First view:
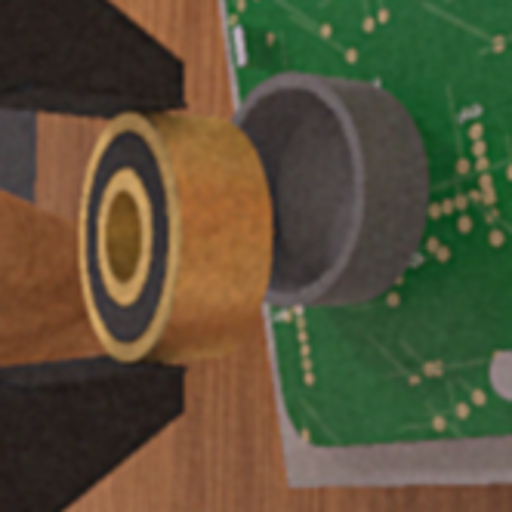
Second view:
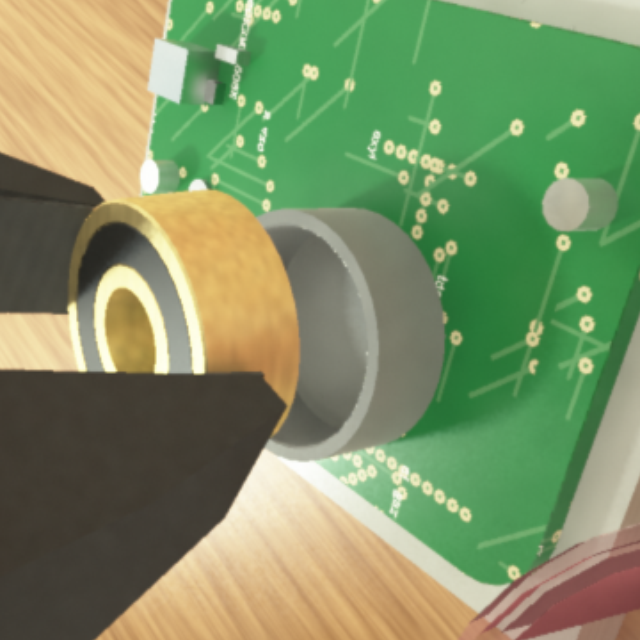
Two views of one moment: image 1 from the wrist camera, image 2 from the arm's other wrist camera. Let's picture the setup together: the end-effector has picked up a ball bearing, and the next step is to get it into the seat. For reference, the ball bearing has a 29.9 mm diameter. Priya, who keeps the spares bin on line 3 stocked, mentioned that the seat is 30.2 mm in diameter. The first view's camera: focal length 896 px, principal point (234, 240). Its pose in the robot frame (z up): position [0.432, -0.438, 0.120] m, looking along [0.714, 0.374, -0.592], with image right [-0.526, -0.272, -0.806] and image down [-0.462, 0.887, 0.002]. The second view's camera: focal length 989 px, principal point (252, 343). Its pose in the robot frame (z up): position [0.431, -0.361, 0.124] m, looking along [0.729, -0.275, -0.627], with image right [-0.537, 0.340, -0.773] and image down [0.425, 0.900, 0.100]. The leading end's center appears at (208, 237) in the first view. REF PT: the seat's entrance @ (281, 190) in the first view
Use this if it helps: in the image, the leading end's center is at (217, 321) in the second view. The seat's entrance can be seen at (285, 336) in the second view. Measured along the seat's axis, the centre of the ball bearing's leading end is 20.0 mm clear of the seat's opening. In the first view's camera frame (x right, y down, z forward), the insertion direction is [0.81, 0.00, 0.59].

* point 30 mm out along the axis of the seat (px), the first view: (99, 183)
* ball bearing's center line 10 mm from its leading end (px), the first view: (134, 237)
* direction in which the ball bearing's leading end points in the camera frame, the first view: [0.87, 0.01, 0.50]
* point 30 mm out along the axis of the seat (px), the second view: (93, 361)
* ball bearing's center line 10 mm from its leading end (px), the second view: (141, 336)
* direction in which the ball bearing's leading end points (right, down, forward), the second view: [0.81, -0.18, 0.56]
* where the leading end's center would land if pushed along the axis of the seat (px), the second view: (343, 307)
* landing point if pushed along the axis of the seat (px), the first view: (327, 237)
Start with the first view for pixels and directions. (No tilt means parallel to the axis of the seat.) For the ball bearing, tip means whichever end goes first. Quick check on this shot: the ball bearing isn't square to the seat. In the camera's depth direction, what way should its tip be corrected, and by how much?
Away from the camera, 6°
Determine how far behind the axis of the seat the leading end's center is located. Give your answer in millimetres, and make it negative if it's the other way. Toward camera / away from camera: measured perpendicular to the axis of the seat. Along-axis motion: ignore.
-10.2
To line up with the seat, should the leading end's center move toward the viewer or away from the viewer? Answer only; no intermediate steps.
away
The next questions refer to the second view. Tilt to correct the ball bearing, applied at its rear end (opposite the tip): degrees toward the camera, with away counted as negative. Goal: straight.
5°
